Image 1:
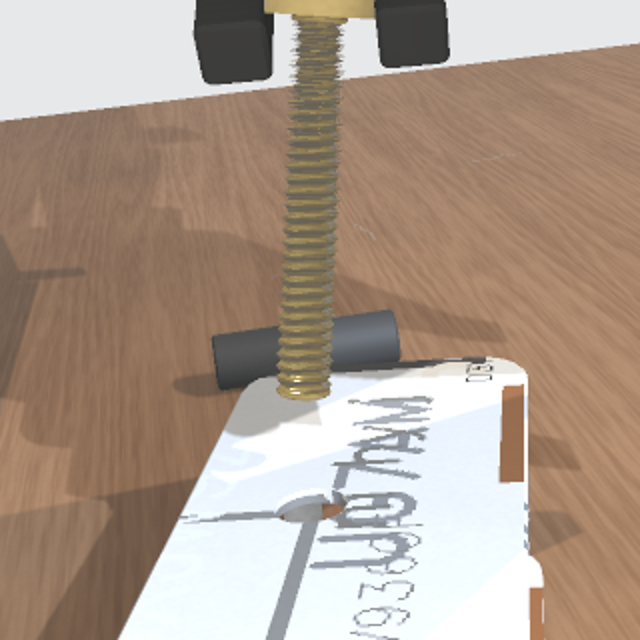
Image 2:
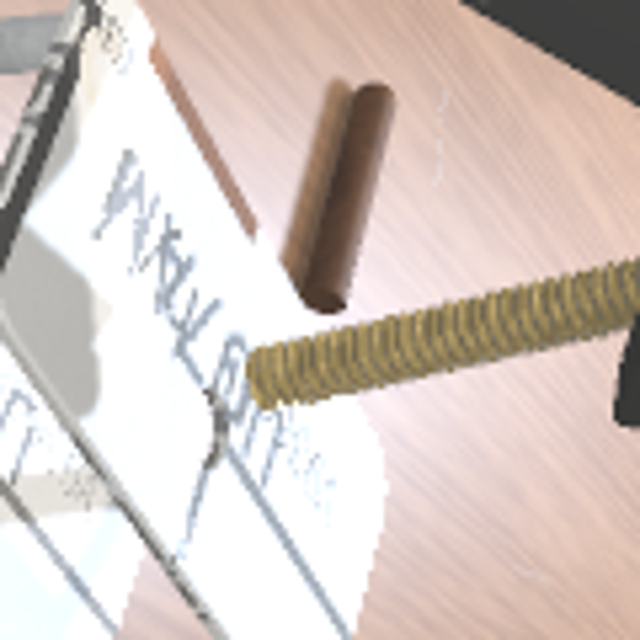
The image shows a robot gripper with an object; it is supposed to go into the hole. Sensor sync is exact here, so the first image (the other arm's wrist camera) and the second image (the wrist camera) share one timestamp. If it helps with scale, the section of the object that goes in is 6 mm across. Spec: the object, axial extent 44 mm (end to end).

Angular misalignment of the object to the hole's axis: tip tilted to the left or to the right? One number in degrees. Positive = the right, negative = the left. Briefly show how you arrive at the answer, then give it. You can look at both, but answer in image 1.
Tip at (303, 393)
30 mm back along its center line: (315, 111)
If it were straight, that would be at (267, 117)
The difference has a component of 48.5 px to the right
At about 9.91 px/mm, that's 48.5 / 9.91 = 4.9 mm
Its tail end leans asin(4.9 / 30) = 9° that way, so its tip points to the left
Answer: -9
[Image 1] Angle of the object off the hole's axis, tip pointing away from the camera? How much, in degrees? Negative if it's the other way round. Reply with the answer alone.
-6
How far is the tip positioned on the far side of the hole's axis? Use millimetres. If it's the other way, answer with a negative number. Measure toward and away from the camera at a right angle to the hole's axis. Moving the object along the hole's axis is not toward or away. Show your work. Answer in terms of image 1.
Image 1: tip at (303, 393), hole at (311, 505)
Image 2: tip at (261, 380), hole at (210, 428)
Let g be the gap along the axis, d the offset away from image 1's camera, and s the offset to the right in image 1
s ≈ 0.7 mm
In image 1 it looks 11.8 mm out along the axis: 0.9 g + 0.44 d = 11.8
In image 2 it looks 4.4 mm out along the axis: 0.89 g - 0.41 d + 0.18 s = 4.4
Solving: g = 8.8 mm, d = 8.8 mm
Answer: 8.8
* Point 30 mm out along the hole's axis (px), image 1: (274, 224)
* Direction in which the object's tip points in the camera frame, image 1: [-0.06, 0.98, 0.16]
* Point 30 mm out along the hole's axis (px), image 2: (524, 427)
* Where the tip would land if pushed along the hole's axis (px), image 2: (170, 381)
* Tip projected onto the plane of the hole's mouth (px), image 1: (313, 468)
